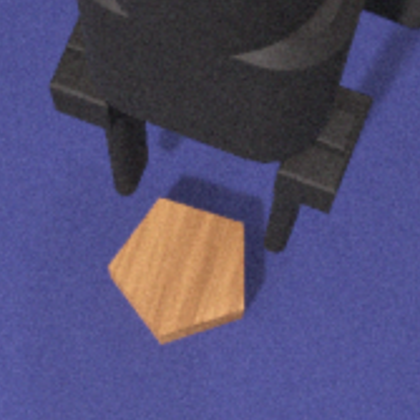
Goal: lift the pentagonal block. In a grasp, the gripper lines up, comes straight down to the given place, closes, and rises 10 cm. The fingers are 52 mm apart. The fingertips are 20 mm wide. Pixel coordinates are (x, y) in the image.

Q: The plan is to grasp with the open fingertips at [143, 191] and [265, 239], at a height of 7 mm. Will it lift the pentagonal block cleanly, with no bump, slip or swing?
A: Yes.
